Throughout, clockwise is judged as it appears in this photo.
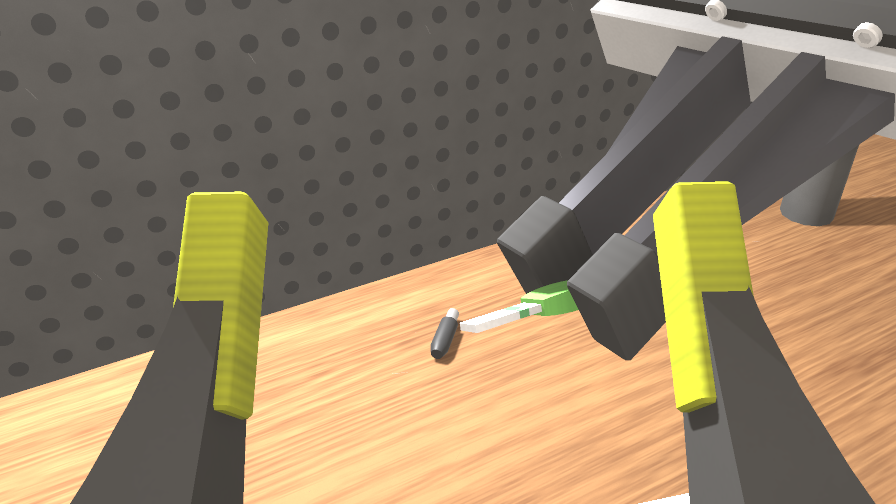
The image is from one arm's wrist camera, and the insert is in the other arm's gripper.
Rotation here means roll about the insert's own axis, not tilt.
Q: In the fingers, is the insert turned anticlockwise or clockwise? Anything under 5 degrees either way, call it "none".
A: Anticlockwise
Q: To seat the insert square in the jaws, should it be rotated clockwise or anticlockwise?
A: Clockwise
